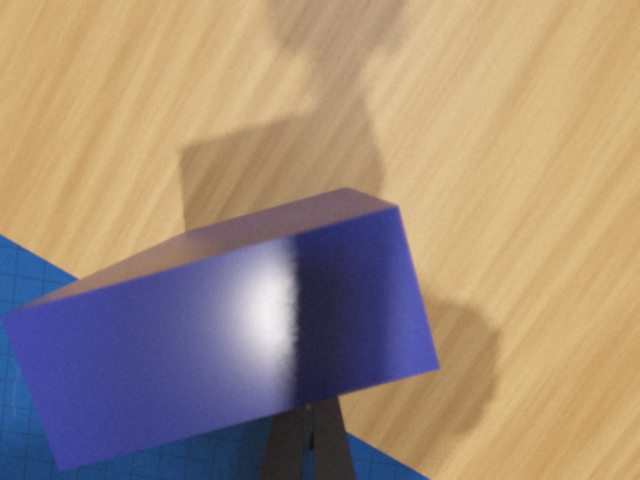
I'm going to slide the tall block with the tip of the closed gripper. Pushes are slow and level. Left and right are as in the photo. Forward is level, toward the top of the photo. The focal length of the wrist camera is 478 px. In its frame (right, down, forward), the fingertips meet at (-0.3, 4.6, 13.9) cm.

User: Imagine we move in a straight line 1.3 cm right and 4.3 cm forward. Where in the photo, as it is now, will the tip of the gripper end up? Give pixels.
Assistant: (355, 255)

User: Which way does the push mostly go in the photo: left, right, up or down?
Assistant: up

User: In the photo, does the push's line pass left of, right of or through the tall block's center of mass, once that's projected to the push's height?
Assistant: Right of it

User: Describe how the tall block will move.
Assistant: It slides, and turns counterclockwise by about 20° (seen from above).

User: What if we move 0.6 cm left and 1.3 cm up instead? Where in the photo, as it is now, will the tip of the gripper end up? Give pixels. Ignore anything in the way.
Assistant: (285, 422)

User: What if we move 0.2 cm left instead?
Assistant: (300, 399)
